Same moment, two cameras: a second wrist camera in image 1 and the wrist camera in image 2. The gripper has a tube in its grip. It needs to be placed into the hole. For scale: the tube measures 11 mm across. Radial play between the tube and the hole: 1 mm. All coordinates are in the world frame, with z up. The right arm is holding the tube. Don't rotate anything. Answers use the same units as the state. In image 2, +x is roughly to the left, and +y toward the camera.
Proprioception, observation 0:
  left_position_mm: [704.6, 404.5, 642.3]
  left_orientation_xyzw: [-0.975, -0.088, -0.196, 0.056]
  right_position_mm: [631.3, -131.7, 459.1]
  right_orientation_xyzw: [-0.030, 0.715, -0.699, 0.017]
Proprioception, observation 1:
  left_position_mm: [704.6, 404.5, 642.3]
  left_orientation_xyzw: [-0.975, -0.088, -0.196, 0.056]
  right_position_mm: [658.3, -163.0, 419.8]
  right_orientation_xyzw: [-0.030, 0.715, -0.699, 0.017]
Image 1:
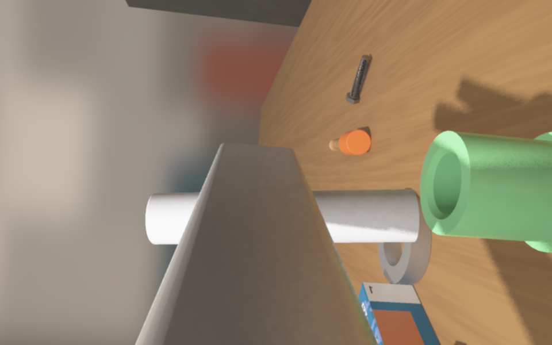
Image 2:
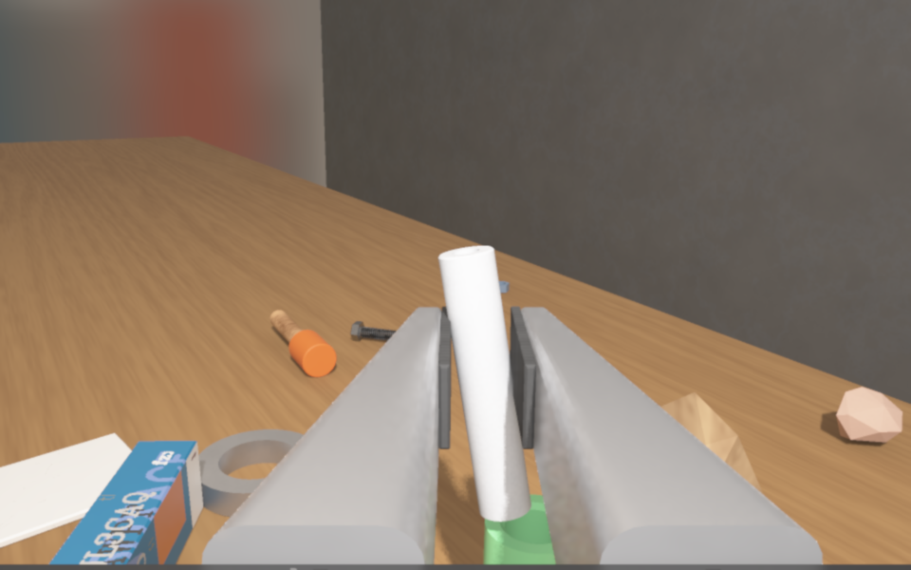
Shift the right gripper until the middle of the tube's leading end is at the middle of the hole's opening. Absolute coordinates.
[651.7, -166.4, 414.3]

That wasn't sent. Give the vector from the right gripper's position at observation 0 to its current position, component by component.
[27.0, -31.3, -39.3]
